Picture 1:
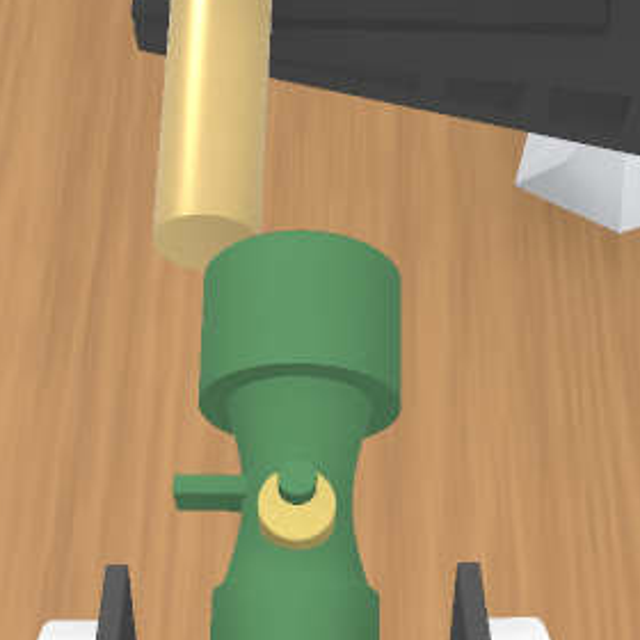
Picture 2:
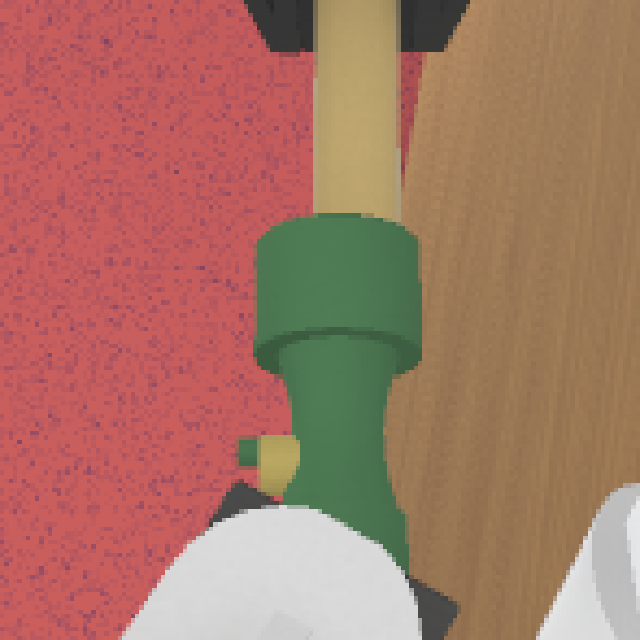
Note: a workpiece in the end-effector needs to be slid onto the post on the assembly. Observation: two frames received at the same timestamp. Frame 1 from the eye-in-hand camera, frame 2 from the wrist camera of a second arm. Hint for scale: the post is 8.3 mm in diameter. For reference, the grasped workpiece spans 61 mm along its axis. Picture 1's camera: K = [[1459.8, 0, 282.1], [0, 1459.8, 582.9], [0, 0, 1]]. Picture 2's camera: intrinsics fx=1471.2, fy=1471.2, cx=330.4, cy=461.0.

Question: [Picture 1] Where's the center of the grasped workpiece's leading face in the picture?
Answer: (302, 280)

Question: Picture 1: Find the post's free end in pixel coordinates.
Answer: (206, 243)

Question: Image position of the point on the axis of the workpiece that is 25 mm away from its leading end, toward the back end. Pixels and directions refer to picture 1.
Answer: (295, 596)

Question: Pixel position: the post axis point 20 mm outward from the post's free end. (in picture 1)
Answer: (191, 482)

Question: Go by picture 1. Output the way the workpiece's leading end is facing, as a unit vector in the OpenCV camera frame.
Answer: [0.02, -0.95, 0.30]

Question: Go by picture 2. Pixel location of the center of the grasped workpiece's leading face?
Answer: (337, 247)

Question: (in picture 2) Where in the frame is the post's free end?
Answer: (356, 239)

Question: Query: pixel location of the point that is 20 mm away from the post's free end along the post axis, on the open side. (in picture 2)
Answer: (355, 441)

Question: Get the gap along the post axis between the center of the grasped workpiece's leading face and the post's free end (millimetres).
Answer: 4.0 mm

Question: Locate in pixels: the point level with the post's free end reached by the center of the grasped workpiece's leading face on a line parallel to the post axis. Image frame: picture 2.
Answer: (338, 205)

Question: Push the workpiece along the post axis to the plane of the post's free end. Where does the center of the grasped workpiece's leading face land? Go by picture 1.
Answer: (304, 232)

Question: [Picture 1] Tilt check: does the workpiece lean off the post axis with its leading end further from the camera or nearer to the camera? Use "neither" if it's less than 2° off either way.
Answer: neither

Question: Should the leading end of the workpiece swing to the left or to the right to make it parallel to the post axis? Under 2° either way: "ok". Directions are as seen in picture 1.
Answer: ok

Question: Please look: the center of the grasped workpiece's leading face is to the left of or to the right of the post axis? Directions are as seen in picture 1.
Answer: right

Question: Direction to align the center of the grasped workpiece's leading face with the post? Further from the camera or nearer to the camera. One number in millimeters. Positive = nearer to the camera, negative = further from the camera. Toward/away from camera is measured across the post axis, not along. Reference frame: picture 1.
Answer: -2.4

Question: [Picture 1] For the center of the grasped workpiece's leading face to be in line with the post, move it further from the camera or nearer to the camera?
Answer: further
